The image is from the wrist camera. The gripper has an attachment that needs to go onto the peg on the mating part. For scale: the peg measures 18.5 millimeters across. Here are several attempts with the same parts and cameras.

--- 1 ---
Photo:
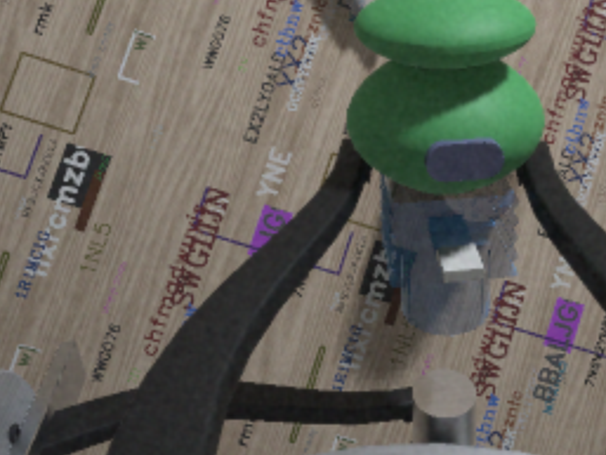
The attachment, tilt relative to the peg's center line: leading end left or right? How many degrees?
1 degree right

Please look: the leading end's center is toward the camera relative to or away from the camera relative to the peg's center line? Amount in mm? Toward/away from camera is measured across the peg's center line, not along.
0.4 mm toward

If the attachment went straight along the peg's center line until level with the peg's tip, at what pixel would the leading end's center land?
(444, 393)

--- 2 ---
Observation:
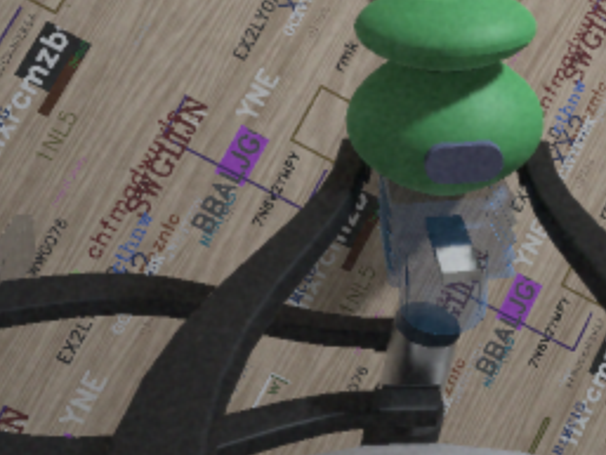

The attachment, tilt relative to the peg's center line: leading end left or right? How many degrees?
11 degrees right

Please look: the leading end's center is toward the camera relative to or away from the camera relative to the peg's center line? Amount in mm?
2.5 mm away

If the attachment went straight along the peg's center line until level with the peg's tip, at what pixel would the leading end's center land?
(439, 320)

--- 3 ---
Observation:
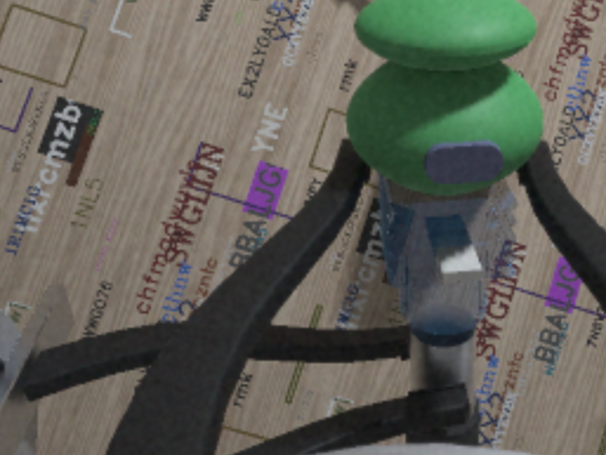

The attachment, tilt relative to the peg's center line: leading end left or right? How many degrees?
0 degrees

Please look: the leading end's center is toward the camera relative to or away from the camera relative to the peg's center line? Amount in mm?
0.0 mm

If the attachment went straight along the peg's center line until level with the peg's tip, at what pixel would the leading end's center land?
(442, 324)

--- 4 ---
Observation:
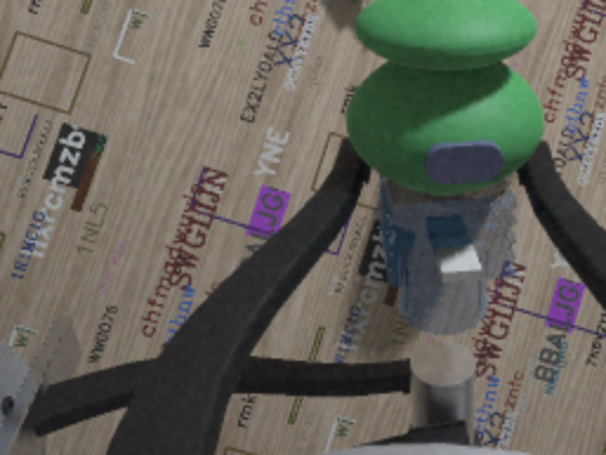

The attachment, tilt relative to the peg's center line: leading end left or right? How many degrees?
0 degrees

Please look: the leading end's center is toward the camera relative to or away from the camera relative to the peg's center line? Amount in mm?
0.0 mm

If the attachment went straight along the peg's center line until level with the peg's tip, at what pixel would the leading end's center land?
(442, 361)

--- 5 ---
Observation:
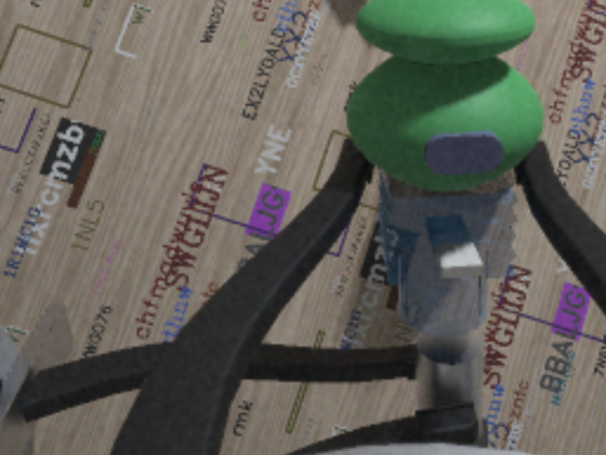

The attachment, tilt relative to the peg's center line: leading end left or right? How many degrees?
0 degrees

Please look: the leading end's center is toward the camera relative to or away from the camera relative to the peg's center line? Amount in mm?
1.4 mm away

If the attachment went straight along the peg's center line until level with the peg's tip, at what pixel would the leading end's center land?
(442, 338)

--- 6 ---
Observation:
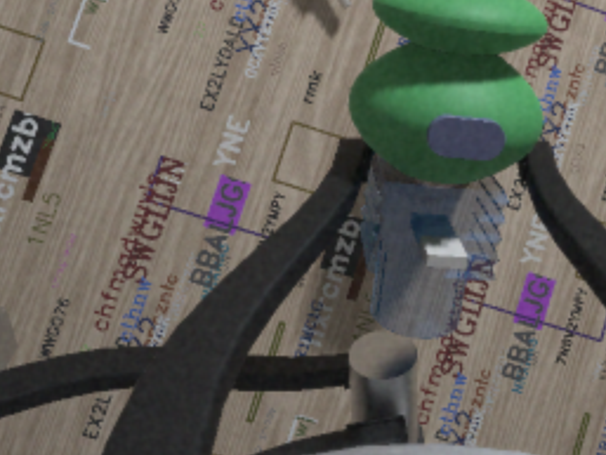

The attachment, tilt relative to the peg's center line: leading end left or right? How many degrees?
9 degrees left

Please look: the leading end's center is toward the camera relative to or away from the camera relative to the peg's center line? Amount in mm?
1.0 mm away

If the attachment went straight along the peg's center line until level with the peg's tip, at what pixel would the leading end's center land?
(414, 350)

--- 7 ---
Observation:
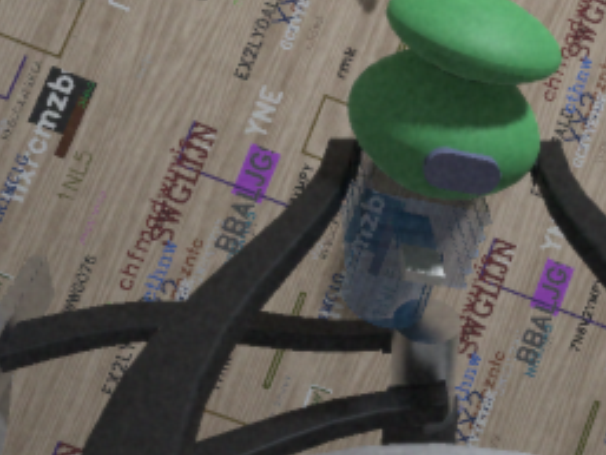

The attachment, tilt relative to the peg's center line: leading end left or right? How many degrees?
14 degrees left

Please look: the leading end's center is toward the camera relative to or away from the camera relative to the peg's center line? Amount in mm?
3.3 mm away

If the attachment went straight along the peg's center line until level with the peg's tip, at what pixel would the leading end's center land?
(382, 309)

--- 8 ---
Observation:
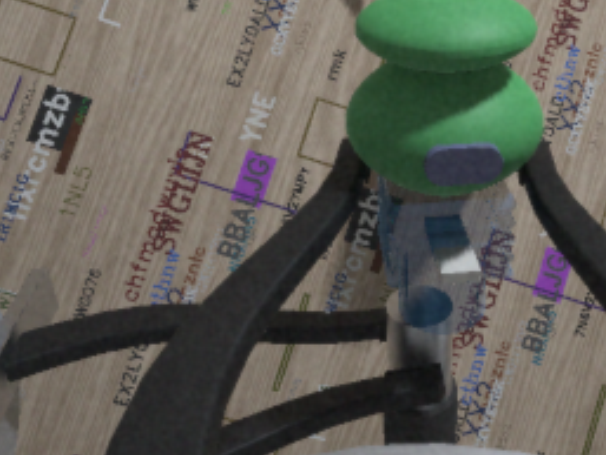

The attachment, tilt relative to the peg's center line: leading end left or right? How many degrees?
0 degrees

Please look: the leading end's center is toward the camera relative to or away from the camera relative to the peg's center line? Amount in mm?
1.7 mm toward

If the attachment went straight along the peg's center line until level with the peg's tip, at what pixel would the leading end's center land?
(441, 309)
